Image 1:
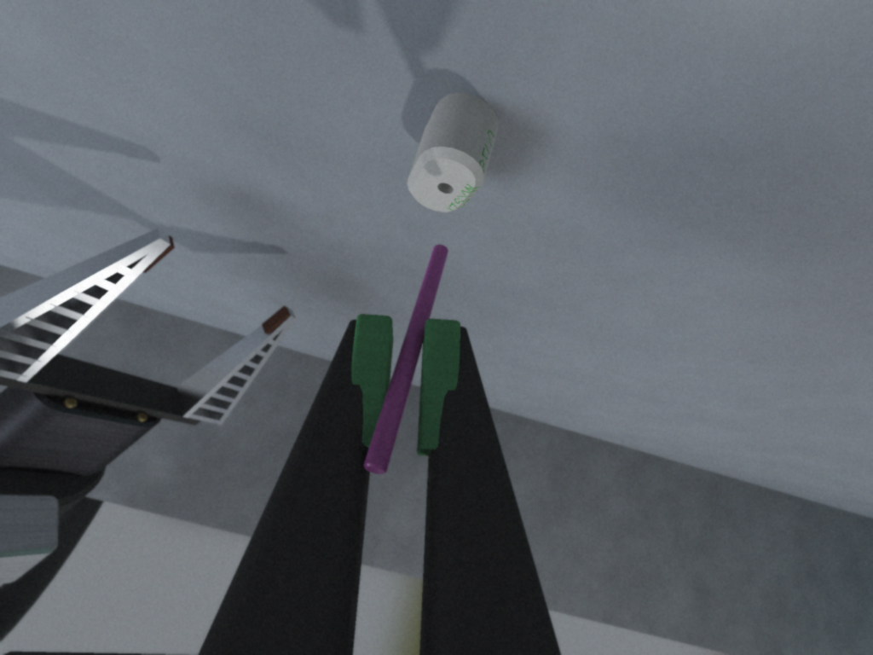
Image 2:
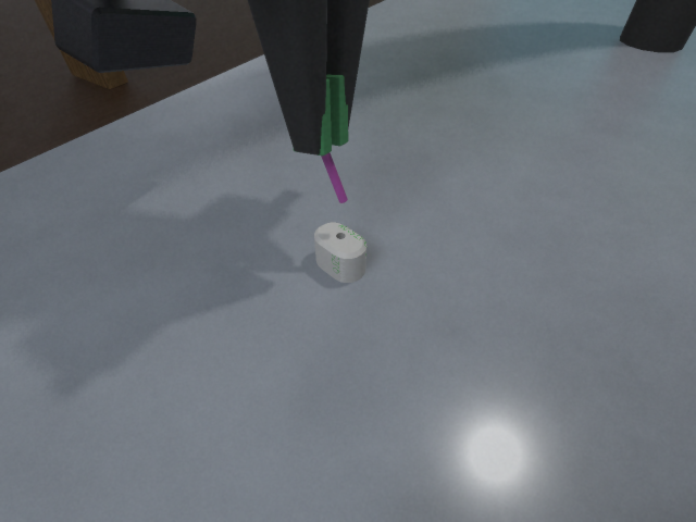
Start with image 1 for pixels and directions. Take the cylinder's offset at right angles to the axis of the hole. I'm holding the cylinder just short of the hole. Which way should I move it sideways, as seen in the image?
Left.
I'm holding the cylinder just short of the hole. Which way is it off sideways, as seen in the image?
Right.
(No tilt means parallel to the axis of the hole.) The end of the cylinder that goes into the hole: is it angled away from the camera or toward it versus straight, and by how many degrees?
Away from the camera, 22°
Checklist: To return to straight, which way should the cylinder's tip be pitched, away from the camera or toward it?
The tip should be pitched 22° toward the camera.
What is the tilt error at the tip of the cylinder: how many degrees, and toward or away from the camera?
22° away from the camera
